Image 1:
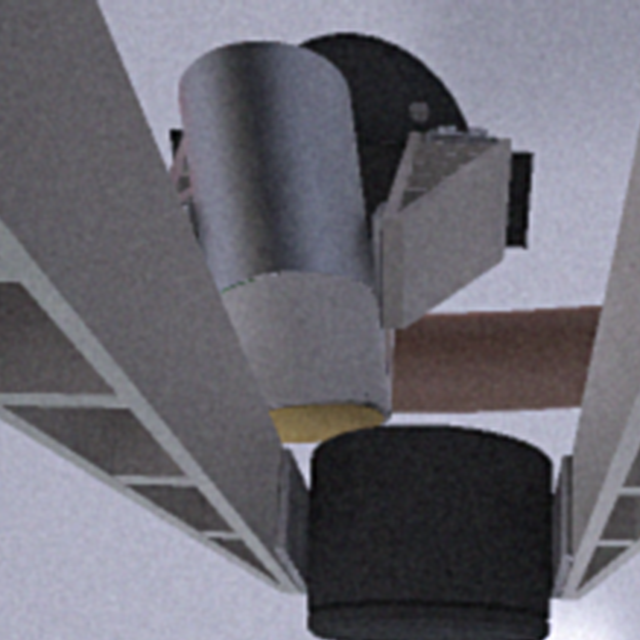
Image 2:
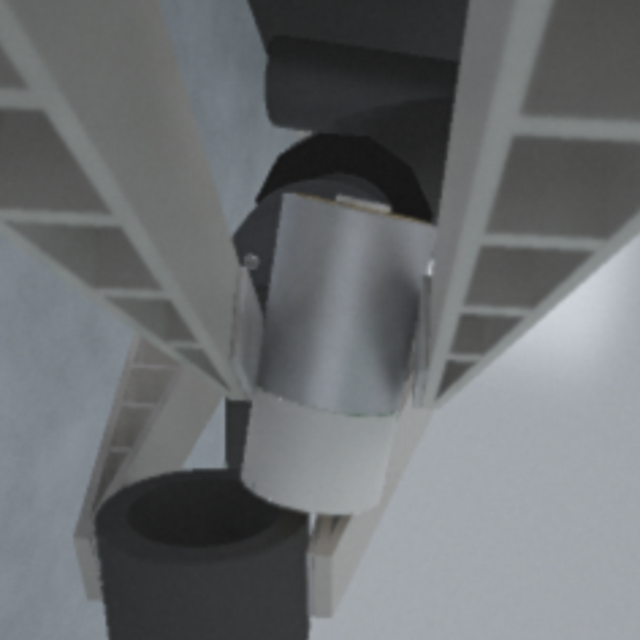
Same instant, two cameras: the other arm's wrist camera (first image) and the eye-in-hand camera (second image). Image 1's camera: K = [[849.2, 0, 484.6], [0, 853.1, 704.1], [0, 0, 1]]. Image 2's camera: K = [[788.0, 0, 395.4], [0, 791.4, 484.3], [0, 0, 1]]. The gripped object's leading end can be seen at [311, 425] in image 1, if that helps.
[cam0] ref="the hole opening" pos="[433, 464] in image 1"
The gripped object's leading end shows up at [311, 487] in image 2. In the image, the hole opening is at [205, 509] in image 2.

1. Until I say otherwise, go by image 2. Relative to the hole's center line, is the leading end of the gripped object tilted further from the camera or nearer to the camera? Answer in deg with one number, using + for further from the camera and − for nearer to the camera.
-4

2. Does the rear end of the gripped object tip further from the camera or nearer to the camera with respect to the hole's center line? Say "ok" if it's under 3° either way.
Further

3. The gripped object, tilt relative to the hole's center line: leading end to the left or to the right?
Left

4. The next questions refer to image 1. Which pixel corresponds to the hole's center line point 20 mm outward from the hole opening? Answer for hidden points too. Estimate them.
[435, 342]

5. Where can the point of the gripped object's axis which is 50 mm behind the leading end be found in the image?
[265, 96]

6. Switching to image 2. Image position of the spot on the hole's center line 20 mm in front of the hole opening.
[199, 408]

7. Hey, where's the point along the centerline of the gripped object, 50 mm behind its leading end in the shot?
[362, 208]

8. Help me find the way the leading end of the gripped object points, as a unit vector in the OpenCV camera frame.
[-0.20, 0.92, 0.32]

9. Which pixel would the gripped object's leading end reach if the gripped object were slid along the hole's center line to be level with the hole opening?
[311, 511]

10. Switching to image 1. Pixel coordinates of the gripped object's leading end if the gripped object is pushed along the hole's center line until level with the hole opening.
[310, 457]
